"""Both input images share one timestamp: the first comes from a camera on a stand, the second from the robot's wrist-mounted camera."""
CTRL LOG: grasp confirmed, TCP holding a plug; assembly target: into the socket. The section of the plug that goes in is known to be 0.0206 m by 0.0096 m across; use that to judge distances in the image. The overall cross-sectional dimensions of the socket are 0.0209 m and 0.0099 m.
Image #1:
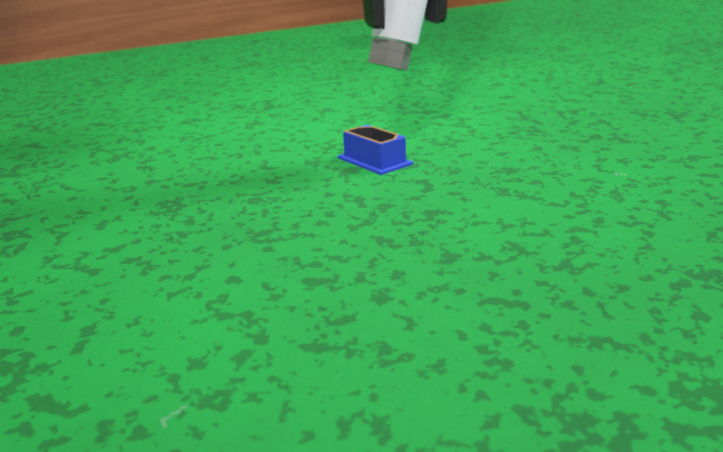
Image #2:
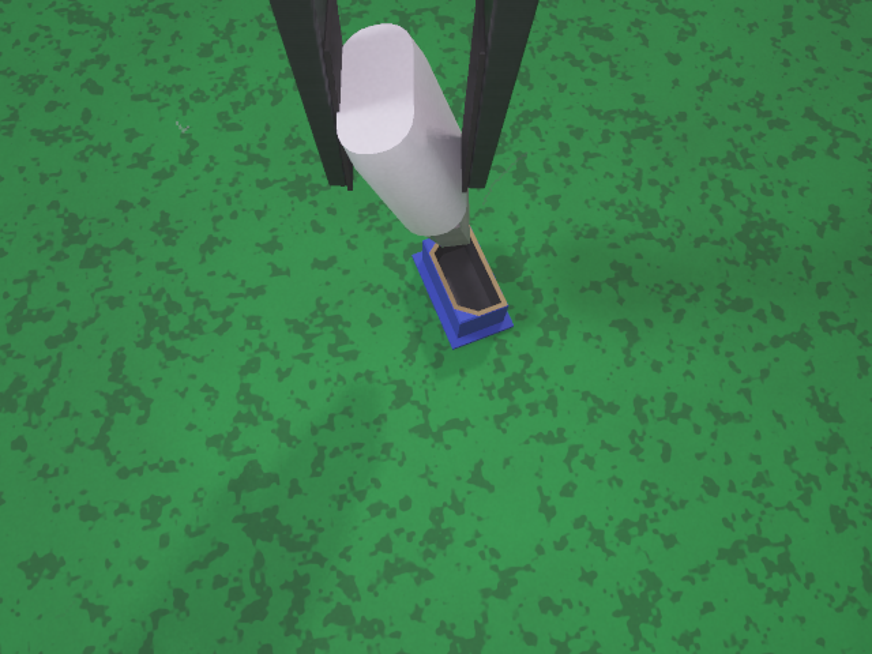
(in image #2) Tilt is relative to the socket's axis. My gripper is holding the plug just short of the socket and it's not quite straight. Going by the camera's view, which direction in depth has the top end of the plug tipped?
Toward the camera
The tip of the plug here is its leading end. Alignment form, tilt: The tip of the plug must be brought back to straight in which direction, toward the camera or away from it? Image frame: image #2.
The tip must be brought back 9° toward the camera.
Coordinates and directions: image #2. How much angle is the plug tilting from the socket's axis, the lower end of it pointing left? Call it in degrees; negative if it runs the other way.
-17
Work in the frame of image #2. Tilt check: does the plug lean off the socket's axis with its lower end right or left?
right
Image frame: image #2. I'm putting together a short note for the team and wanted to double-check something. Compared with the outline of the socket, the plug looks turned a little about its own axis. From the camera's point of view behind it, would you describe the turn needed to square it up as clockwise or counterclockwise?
Counterclockwise
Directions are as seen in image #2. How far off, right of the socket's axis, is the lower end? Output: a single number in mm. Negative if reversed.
-6.0
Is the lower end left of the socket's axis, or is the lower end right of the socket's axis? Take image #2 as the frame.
left
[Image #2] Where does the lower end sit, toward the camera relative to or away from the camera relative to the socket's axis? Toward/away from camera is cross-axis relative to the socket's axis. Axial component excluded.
away
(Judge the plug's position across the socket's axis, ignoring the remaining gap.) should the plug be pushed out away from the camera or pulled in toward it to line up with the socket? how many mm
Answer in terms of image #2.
pulled in toward the camera, 3.2 mm
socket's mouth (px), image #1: (373, 133)
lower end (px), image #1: (388, 67)
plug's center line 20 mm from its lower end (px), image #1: (400, 11)
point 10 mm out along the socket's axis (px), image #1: (372, 108)
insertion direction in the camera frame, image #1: [0.05, 0.91, 0.42]
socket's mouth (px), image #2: (464, 272)
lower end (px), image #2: (446, 199)
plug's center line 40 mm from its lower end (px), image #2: (375, 88)
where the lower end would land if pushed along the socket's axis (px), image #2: (441, 257)
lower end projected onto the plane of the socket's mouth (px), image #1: (390, 134)
